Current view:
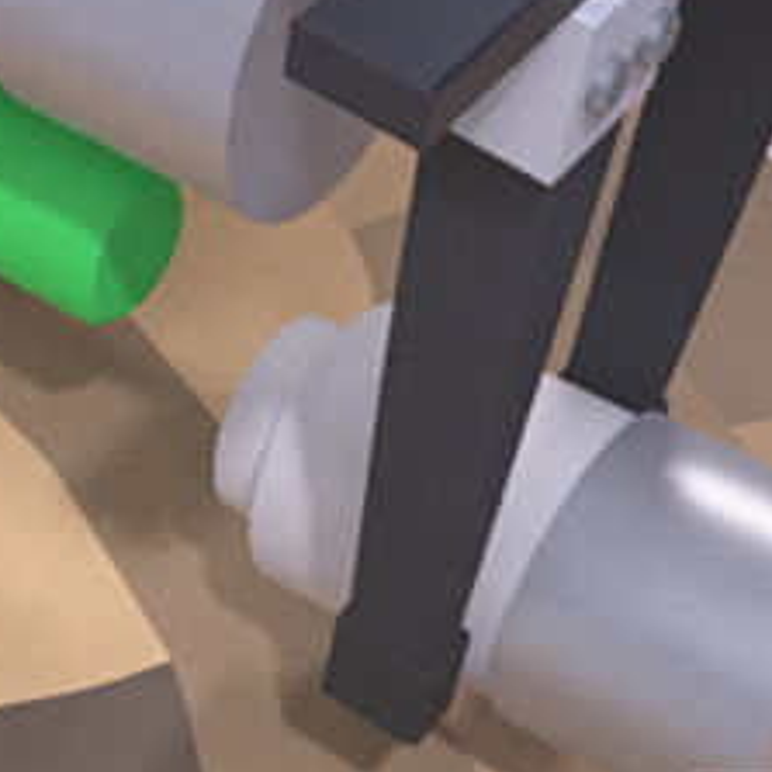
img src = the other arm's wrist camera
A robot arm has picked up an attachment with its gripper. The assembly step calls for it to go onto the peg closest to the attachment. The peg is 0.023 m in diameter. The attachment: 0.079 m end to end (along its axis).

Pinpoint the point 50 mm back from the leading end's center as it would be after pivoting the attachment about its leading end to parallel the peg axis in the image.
(610,593)
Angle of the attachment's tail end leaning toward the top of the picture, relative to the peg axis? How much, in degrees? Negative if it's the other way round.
1
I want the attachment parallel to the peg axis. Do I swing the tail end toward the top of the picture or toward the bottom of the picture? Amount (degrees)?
Down, 1°
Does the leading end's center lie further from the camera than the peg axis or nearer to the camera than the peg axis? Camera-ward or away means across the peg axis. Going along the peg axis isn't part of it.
Further
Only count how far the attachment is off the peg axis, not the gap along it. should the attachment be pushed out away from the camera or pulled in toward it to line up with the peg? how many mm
pulled in toward the camera, 4.7 mm
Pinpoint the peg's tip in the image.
(139,250)
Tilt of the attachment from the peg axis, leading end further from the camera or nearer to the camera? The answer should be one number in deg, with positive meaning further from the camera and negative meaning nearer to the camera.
2
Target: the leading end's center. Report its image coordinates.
(275,411)
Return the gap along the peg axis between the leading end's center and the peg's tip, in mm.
25.4 mm
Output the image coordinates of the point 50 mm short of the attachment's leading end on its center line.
(612,582)
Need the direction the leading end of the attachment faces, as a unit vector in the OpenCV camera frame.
[-0.82, -0.45, 0.35]
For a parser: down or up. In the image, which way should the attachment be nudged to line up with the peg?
up
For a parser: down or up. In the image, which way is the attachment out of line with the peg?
down
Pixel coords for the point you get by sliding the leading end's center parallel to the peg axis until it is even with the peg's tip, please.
(118,327)
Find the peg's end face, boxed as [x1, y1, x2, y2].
[94, 182, 183, 317]
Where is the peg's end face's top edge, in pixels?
(173,184)
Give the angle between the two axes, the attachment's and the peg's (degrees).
2°
